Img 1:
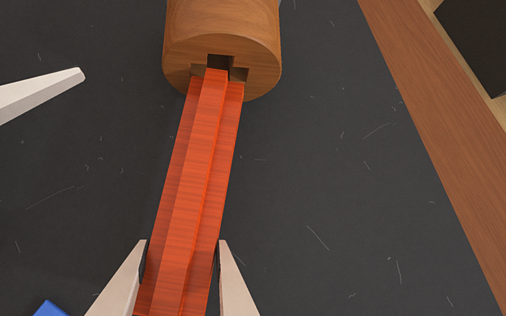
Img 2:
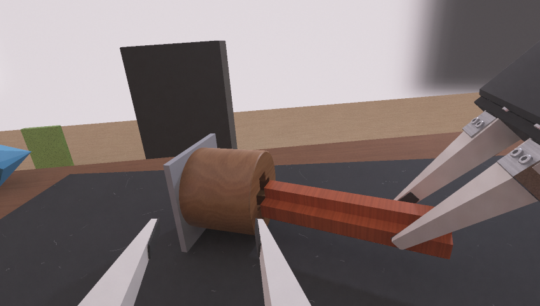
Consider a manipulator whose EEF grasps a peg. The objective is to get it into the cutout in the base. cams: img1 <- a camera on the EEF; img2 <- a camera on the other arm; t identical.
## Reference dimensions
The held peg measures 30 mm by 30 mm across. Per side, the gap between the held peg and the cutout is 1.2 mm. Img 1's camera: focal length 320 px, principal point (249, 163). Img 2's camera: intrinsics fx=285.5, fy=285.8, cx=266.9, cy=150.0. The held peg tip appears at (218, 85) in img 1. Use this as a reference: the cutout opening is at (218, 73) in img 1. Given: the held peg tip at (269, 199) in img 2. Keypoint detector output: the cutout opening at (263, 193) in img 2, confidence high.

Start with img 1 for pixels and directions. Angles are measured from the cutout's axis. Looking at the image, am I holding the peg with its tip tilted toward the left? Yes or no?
No
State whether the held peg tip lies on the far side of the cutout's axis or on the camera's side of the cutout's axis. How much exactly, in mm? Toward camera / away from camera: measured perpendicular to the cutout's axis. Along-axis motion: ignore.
far side, 5 mm
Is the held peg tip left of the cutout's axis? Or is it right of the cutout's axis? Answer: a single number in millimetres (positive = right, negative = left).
0
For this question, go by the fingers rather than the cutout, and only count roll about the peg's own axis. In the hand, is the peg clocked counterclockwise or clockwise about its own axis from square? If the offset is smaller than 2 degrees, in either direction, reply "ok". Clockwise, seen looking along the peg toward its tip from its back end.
counterclockwise
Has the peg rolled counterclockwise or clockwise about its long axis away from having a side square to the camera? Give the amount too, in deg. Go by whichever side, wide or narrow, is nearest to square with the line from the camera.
counterclockwise, 9.7 degrees
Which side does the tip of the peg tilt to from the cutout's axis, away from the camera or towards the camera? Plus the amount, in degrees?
away, 0.6 degrees
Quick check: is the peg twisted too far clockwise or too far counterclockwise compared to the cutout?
counterclockwise
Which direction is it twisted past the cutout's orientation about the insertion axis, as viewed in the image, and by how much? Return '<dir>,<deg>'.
counterclockwise,6.4
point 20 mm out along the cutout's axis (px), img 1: (218, 104)
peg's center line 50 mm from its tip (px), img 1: (201, 164)
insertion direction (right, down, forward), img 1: [-0.01, -0.94, 0.34]
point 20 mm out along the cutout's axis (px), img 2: (288, 195)
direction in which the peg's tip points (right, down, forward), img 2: [-0.90, -0.10, 0.43]
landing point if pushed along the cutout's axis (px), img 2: (264, 198)
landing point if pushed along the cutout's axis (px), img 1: (218, 79)
